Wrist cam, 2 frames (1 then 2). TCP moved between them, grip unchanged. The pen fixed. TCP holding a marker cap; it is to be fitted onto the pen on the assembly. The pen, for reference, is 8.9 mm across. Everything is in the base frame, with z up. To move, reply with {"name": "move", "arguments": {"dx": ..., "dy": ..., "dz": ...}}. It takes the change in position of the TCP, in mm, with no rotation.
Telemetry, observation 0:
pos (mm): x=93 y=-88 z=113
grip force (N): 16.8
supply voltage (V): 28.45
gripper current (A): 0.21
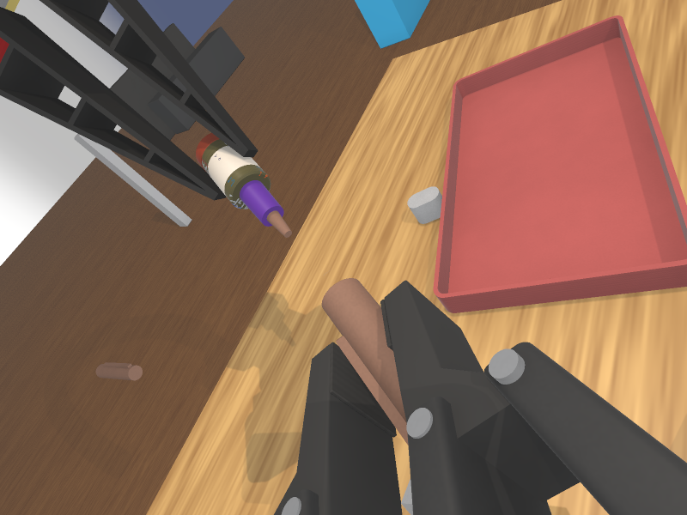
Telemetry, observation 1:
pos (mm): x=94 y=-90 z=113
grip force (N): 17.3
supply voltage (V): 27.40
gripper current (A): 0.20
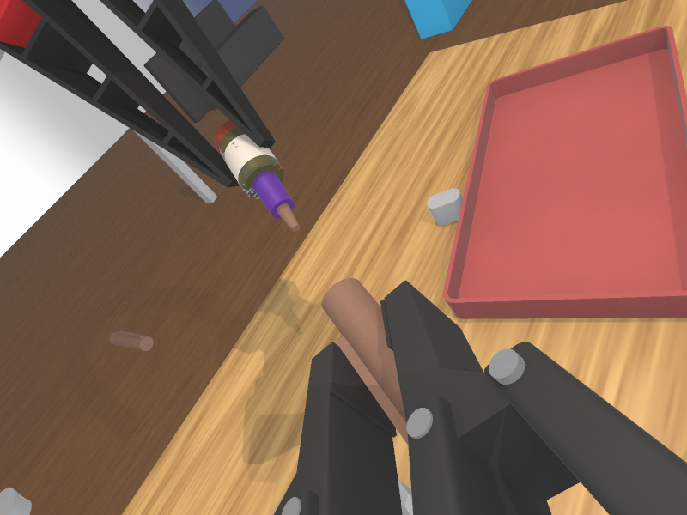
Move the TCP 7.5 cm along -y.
{"name": "move", "arguments": {"dx": 0, "dy": -75, "dz": 0}}
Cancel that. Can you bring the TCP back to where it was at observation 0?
{"name": "move", "arguments": {"dx": -1, "dy": 2, "dz": 0}}
